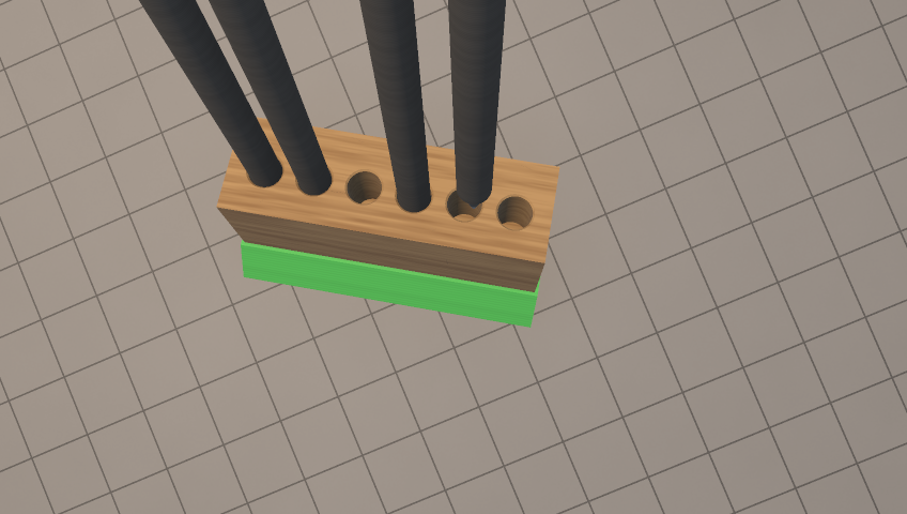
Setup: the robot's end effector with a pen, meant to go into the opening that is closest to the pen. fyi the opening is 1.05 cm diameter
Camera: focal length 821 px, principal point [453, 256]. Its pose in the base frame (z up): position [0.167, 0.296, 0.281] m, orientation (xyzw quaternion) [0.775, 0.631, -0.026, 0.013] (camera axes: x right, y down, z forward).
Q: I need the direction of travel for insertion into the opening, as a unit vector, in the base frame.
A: [0.26, -0.10, -0.96]
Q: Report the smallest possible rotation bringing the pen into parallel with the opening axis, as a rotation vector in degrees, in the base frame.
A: [-1, -1, 0]
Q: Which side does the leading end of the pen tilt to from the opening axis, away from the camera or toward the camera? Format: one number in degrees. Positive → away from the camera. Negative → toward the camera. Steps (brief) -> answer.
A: If it were straight, the pen would be seen about 20° from end-on
It's seen about 19° from end-on
Its back end leans 20 - 19 = 1° toward the camera, so its leading end points away from the camera
Answer: 1
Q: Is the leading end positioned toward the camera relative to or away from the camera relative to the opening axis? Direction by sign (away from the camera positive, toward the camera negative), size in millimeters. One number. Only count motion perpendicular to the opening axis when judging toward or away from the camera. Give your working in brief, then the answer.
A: Leading end at [473, 207], opening at [464, 203]
Gap along the axis ≈ 2.5 mm
Pushed straight in, it lands at [473, 210]
Its miss has a component of 6.2 px toward the camera
Scale that way ≈ 3.17 px/mm
Offset = 6.2 / 3.17 = 2.0 mm
Answer: -2.0
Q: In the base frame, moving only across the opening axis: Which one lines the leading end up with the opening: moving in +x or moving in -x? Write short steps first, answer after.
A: Move right ≈ -2.8 mm, along [0.24, 0.97, -0.04]
Move away from the camera ≈ 1.9 mm, along [-0.93, 0.22, -0.28]
x: -2.8 × 0.24 + 1.9 × -0.93 = -2.4 mm
Answer: -x
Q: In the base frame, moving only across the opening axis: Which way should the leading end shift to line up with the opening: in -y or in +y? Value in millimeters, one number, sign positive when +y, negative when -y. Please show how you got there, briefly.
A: Move right ≈ -2.8 mm, along [0.24, 0.97, -0.04]
Move away from the camera ≈ 1.9 mm, along [-0.93, 0.22, -0.28]
y: -2.8 × 0.97 + 1.9 × 0.22 = -2.3 mm
Answer: -2.3
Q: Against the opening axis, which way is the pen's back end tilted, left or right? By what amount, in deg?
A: 1° left
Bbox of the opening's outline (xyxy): [447, 187, 482, 220]
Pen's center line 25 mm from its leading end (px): [474, 176]
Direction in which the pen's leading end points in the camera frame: [0.02, 0.27, 0.96]
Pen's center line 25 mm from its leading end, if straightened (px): [475, 174]
